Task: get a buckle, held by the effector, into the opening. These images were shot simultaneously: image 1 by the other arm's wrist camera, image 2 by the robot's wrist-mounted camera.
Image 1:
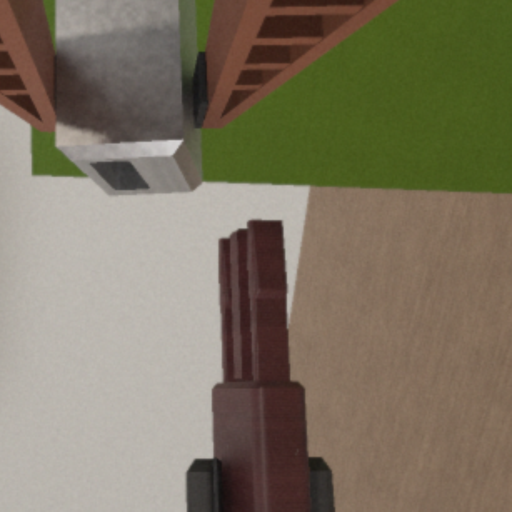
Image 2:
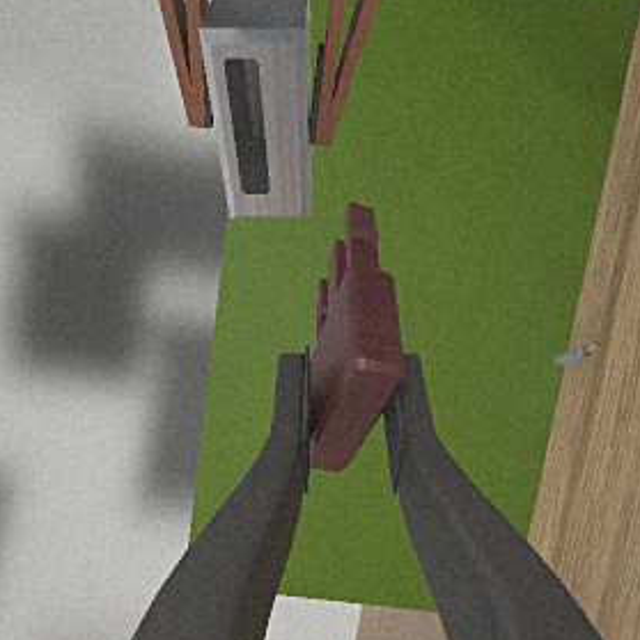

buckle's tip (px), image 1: (248, 230)
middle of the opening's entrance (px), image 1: (121, 176)
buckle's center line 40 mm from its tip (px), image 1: (258, 491)
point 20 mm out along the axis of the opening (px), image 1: (124, 315)
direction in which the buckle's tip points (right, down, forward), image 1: [-0.01, -0.96, 0.28]
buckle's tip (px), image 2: (344, 250)
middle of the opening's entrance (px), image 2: (249, 132)
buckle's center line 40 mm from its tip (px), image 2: (347, 395)
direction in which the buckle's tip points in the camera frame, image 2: [0.01, -0.78, 0.63]
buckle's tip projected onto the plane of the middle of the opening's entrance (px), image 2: (343, 232)
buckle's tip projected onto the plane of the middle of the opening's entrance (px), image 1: (246, 193)
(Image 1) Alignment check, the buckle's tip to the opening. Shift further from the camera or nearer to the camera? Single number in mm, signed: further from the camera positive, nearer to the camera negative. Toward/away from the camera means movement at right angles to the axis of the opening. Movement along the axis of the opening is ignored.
-18.9
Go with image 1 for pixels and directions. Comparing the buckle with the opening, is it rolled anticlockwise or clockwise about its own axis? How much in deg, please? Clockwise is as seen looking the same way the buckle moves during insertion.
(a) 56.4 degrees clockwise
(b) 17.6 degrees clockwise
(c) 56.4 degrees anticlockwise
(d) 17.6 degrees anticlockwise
b
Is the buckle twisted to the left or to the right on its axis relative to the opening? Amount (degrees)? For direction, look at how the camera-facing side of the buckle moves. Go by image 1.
right, 17.6 degrees
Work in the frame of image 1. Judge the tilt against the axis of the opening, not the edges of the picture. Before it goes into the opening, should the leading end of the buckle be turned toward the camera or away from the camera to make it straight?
toward
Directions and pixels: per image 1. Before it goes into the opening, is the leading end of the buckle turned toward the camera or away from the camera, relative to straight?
away
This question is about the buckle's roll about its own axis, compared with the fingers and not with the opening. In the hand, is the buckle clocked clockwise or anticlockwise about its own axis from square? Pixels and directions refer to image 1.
clockwise
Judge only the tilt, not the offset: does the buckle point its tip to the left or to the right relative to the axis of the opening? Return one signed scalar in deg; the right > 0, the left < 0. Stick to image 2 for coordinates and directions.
+0.8
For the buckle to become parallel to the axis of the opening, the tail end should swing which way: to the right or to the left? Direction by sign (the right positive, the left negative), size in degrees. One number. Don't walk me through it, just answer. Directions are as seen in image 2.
+0.8
